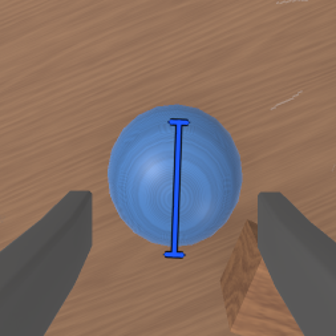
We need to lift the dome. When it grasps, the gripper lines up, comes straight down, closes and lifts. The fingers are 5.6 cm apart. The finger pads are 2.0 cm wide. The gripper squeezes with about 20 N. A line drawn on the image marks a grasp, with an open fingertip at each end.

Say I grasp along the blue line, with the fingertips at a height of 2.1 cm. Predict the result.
It slips out of the fingers as they lift.
